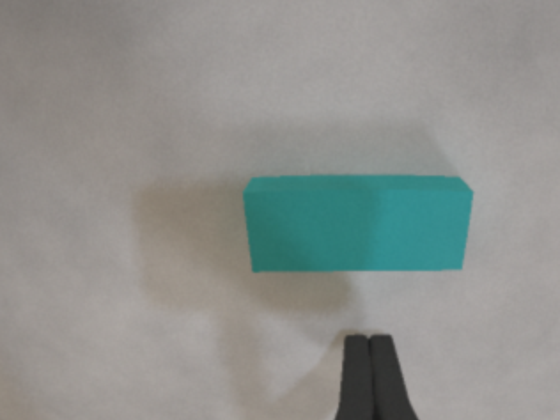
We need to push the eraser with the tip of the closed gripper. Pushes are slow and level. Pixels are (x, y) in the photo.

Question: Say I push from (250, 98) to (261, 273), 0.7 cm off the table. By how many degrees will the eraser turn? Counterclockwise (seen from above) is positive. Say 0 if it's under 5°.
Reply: 50
